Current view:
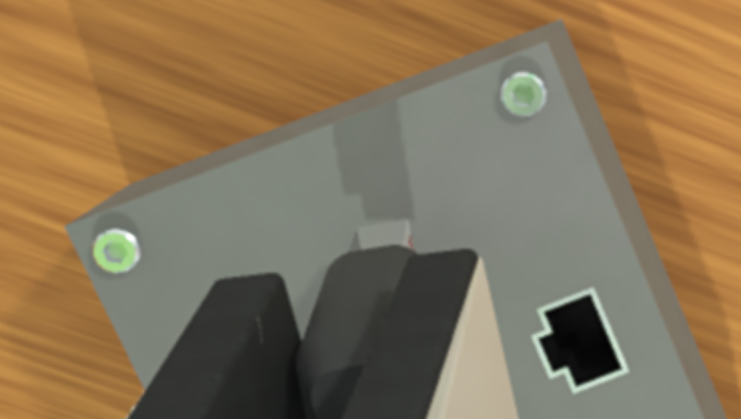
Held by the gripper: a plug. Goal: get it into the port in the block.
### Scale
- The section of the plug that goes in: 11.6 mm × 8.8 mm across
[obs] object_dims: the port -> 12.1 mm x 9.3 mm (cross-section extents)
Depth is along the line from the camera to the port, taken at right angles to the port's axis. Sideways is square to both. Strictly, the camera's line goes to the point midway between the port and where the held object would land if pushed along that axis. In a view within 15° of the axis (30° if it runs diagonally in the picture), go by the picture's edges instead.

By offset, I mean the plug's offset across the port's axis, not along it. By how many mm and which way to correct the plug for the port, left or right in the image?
28.3 mm right
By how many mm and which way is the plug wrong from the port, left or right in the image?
28.3 mm left
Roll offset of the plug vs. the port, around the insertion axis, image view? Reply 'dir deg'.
cw 13.8
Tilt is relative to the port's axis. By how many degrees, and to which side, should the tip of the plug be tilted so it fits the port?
7.3° to the right
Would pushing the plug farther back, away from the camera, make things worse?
No
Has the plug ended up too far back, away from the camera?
No
